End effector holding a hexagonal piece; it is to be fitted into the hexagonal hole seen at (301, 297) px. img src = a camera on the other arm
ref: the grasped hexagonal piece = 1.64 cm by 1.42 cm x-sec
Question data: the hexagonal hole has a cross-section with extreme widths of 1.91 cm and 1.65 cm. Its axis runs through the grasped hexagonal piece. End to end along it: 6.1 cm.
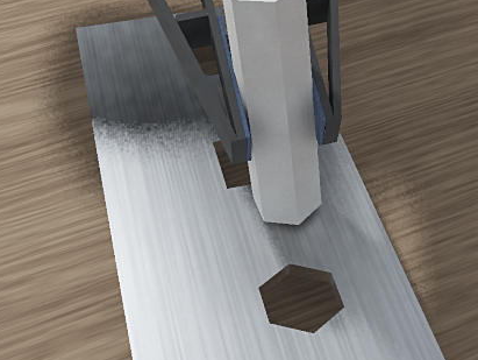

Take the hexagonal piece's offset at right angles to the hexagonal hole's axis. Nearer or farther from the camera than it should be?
farther

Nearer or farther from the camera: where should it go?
nearer

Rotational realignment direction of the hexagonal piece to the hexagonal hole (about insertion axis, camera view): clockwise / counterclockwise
clockwise

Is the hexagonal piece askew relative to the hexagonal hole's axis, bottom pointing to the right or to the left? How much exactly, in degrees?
right, 6 deg

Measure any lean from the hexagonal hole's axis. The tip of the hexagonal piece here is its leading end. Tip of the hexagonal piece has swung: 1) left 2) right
2

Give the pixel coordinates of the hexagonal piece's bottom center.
(287, 200)

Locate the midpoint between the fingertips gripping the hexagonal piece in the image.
(285, 141)

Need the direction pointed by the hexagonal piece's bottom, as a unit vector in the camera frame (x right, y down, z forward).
[0.08, 0.71, 0.70]

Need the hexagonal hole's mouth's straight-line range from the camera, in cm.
19.1 cm

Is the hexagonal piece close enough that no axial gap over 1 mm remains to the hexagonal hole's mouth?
yes

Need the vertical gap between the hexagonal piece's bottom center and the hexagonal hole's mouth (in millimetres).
0.9 mm

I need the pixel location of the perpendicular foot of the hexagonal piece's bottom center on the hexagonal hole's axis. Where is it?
(301, 294)

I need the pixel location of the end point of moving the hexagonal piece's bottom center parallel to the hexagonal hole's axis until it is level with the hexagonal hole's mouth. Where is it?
(287, 203)
